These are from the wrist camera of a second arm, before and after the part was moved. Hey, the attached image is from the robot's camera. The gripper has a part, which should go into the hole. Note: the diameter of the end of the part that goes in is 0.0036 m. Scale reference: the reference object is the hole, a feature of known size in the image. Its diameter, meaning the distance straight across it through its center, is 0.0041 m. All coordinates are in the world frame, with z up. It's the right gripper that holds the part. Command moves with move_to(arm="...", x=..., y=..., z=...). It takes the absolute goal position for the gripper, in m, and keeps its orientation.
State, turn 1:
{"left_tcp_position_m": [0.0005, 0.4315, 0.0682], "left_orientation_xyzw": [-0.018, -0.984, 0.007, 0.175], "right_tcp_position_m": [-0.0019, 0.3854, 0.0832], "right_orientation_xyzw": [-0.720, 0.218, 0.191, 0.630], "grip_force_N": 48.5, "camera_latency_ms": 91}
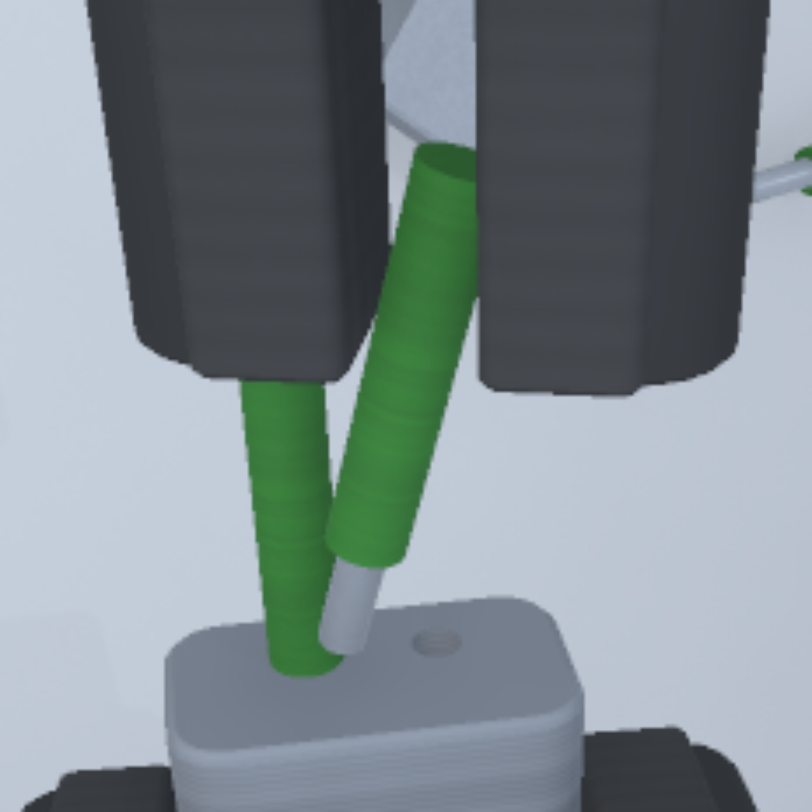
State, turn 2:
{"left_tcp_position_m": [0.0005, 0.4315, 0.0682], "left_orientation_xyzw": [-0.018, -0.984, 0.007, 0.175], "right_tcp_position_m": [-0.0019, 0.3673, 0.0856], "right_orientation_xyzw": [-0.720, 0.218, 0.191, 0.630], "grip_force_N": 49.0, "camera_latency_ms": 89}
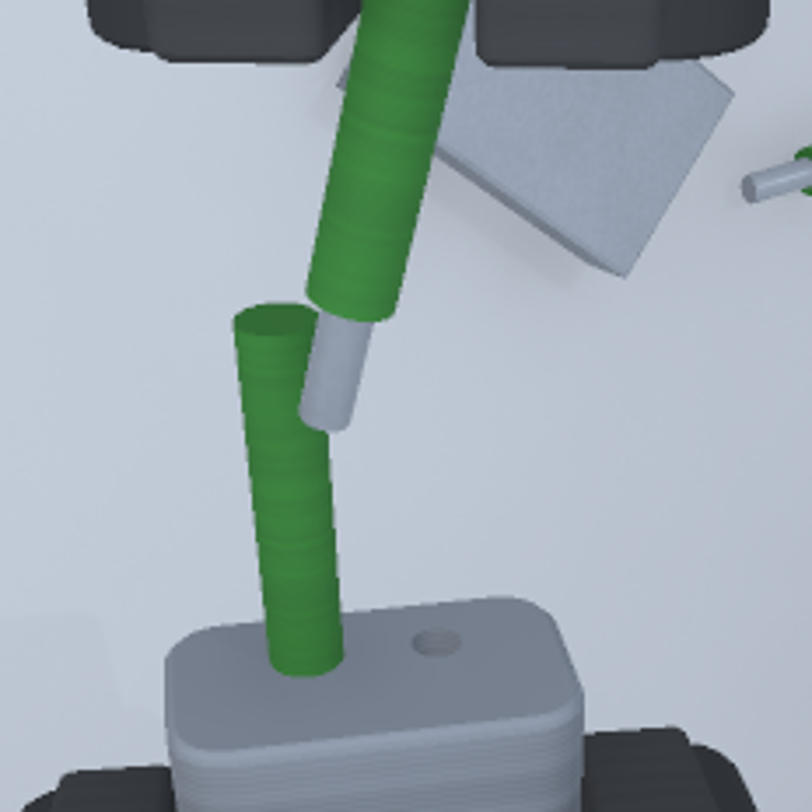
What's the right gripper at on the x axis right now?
-0.0019 m
